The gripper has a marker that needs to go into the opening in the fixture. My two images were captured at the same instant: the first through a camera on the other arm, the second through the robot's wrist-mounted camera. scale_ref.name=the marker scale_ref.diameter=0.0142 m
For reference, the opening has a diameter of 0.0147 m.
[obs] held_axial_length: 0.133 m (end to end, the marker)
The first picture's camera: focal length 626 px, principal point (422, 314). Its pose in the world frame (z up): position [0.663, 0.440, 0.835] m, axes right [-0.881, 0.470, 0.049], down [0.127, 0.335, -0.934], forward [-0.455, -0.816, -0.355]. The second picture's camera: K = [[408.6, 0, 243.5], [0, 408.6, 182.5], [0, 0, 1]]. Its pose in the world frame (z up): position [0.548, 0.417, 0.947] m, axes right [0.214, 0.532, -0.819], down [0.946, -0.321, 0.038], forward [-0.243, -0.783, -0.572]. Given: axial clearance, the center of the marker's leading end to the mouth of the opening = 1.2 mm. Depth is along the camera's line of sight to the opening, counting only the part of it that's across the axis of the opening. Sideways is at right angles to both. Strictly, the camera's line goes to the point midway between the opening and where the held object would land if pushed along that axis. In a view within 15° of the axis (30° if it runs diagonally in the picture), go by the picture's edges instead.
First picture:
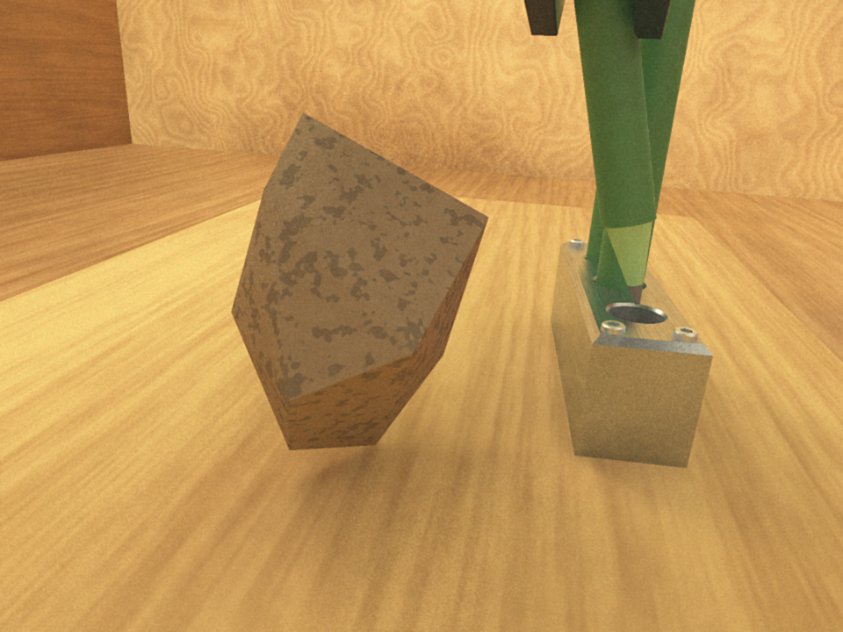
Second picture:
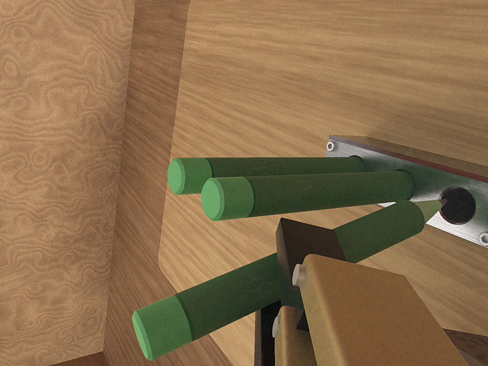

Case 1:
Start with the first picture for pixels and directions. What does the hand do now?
Tilt the marker's tail end 14.9 degrees right, pivoting on its leading end. Move the marker 4.1 mm toward the camera. Then push it straight in.
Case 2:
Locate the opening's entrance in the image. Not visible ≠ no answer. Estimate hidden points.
(636, 312)
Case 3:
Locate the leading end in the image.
(637, 303)
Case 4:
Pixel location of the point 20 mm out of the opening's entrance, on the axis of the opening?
(649, 240)
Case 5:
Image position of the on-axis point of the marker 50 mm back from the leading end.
(617, 117)
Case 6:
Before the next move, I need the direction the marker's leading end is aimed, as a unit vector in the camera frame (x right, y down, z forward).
[0.19, 0.94, 0.27]
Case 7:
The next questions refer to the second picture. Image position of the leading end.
(446, 200)
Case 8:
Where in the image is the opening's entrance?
(456, 205)
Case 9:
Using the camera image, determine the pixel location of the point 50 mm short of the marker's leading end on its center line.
(359, 239)
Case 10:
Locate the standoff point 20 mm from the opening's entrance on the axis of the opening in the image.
(429, 209)
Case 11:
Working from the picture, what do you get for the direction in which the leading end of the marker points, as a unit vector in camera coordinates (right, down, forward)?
[0.86, -0.26, 0.45]
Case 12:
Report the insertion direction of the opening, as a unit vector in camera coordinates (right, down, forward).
[0.82, -0.04, 0.57]
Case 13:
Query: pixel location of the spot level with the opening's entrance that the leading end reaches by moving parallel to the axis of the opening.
(447, 200)
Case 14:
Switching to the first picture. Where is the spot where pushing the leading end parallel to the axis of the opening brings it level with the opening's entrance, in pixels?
(636, 308)
